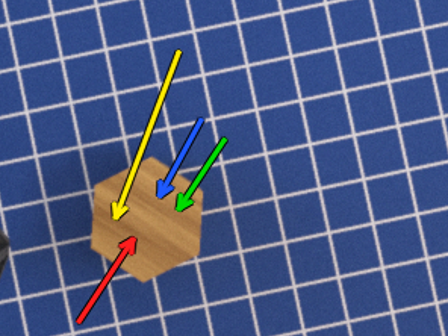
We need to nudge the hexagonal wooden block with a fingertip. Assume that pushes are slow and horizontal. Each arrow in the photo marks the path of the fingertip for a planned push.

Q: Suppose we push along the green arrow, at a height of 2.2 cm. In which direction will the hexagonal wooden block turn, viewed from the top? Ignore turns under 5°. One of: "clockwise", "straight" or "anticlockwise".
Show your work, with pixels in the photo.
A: The push goes from (224, 139) to (179, 208).
In the photo, it goes mostly down.
The center of mass is at (148, 216).
The push's line passes right of the center of mass.
Pushing down, right of the center of mass, turns it clockwise.
Answer: clockwise
